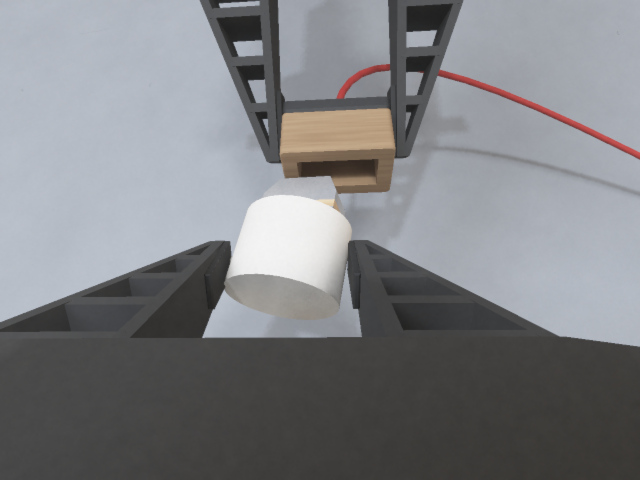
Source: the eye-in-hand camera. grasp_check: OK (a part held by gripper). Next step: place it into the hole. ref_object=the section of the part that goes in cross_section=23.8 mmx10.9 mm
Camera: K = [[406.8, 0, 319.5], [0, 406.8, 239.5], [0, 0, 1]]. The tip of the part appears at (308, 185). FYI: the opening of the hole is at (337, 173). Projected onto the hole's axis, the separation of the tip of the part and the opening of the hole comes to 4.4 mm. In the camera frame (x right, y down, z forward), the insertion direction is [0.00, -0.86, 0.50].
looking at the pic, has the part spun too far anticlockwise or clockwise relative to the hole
anticlockwise

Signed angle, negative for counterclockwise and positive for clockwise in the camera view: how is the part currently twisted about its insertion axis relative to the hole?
-14°

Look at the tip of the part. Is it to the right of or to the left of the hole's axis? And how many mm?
9.4 mm left

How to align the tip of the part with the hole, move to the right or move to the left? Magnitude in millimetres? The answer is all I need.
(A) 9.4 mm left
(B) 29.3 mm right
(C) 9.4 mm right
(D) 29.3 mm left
C

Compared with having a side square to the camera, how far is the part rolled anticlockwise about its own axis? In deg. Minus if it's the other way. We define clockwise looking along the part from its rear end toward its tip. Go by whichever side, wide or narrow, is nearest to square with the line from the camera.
27

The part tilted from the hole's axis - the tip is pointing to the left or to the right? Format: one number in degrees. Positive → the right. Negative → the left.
10

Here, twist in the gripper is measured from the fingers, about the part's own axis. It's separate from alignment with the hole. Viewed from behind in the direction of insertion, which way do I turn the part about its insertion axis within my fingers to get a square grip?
Clockwise

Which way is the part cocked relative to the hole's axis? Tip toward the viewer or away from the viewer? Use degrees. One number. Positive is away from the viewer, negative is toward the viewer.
0

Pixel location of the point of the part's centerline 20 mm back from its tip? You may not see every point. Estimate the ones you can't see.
(295, 238)

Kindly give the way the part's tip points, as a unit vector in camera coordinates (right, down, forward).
[0.18, -0.85, 0.49]

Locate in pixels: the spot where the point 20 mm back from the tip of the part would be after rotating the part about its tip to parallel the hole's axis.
(308, 238)

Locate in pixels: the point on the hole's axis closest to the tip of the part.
(338, 184)

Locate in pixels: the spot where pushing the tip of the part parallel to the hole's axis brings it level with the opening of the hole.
(309, 174)
